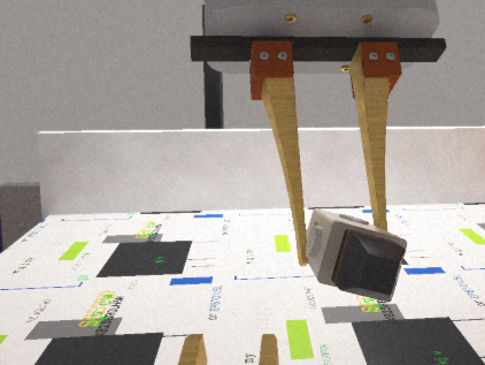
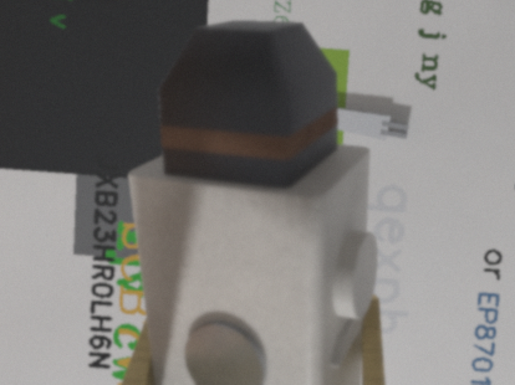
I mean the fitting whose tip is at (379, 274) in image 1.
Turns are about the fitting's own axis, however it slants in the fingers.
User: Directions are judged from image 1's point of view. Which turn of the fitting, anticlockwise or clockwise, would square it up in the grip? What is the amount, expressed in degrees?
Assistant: Anticlockwise, 17°
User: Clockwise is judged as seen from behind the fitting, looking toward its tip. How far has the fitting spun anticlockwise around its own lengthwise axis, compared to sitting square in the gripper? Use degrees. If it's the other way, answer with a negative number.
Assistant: 17
